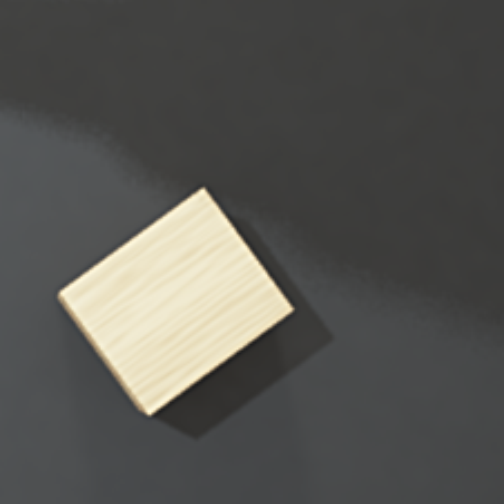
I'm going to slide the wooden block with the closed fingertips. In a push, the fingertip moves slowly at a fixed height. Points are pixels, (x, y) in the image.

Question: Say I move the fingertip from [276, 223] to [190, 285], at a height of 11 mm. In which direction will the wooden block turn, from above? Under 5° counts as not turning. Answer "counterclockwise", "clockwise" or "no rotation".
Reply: no rotation
